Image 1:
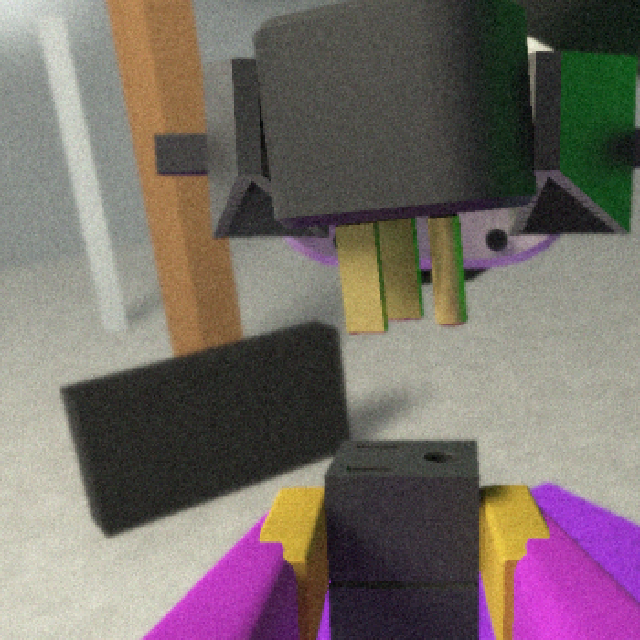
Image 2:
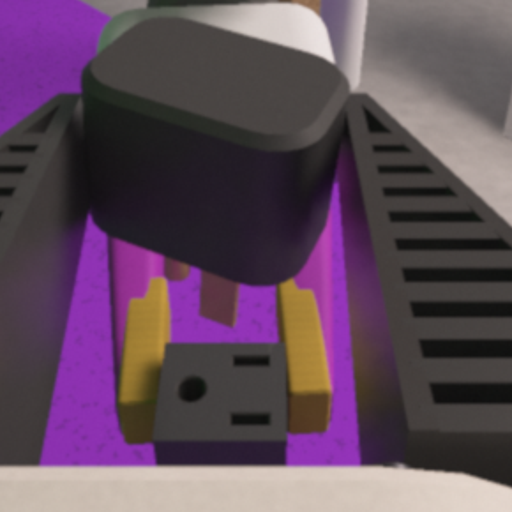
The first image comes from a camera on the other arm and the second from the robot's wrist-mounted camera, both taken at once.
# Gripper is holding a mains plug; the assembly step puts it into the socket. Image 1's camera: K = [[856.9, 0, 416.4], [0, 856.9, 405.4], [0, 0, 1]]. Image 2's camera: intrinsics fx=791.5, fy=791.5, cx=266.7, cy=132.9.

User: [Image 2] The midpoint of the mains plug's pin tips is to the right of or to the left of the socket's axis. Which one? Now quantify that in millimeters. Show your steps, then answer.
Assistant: Tip at (206, 285), socket at (222, 388)
Gap along the axis ≈ 22.4 mm
Pushed straight in, it lands at (211, 365)
Its miss has a component of 9.4 px to the left
Scale that way ≈ 5.29 px/mm
Offset = 9.4 / 5.29 = 1.8 mm
Answer: left, 1.8 mm
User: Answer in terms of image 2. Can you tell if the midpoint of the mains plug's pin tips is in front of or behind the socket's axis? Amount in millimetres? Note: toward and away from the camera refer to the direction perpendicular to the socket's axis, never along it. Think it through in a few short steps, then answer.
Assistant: Image 2: tip at (206, 285), socket at (222, 388)
Image 1: tip at (417, 325), socket at (405, 456)
Let g be the gap along the axis, d the offset away from image 2's camera, and s the offset to the right in image 2
s ≈ -1.8 mm
In image 2 it looks 17.5 mm out along the axis: 0.59 g + 0.81 d + 0.01 s = 17.5
In image 1 it looks 20.0 mm out along the axis: 0.96 g - 0.28 d - 0.01 s = 20.0
Solving: g = 22.4 mm, d = 5.3 mm
Answer: behind, 5.3 mm
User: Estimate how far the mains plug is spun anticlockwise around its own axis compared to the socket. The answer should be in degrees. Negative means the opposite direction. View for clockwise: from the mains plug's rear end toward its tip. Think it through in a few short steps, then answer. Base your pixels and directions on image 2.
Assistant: Across its tip, its midline runs from (165, 269) to (249, 300)
Matched to the socket, that would run from (159, 282) to (253, 287)
So it's rolled about 22° clockwise
Answer: -22
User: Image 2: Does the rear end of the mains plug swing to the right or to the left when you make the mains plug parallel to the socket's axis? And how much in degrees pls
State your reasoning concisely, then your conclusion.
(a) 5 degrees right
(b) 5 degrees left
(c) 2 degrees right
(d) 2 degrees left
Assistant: Tip at (206, 285)
30 mm back along its center line: (213, 149)
If it were straight, that would be at (197, 149)
The difference has a component of 16.1 px to the right
At about 6.55 px/mm, that's 16.1 / 6.55 = 2.5 mm
Its rear end leans asin(2.5 / 30) = 5° that way, so its tip points to the left
Answer: b
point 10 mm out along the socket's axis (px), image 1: (405, 397)
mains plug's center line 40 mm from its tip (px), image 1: (390, 47)
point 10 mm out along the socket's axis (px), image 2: (220, 354)
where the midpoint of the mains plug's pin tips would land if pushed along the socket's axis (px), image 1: (418, 466)
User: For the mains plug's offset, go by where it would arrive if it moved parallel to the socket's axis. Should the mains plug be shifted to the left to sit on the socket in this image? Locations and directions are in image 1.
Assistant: Yes
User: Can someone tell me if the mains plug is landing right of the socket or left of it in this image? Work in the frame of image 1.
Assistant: It's landing right of it.
